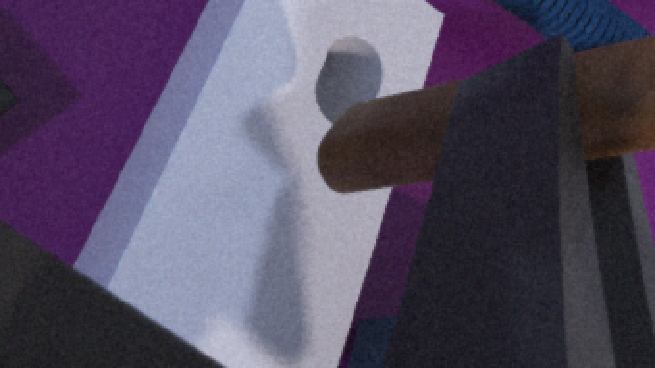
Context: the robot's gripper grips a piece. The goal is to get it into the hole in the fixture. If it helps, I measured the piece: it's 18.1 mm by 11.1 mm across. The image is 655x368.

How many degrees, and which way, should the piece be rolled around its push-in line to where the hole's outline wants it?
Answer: 22° counterclockwise.
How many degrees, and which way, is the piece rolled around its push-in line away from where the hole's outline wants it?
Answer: 22° clockwise.
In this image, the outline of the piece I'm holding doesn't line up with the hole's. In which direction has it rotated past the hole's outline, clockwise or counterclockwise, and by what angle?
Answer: Clockwise, 22°.
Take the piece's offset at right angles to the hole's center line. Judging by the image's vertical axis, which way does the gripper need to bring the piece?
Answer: Up
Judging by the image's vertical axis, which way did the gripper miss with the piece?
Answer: Down
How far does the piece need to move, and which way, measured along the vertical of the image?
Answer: 11.7 mm toward the top
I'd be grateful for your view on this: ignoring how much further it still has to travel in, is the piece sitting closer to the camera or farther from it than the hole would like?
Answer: closer
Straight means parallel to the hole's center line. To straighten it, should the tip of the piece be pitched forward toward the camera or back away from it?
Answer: The tip should be pitched back away from the camera.
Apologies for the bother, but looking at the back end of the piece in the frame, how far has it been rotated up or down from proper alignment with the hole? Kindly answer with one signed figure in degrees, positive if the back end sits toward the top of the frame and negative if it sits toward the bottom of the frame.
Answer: -6°
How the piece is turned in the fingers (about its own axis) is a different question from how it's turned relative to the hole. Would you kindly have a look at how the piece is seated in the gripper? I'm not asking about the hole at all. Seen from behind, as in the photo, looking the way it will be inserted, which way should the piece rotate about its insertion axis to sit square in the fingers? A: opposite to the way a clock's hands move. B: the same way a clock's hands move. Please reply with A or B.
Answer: A
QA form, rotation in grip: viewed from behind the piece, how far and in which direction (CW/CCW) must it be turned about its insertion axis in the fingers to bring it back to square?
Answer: 13° CCW
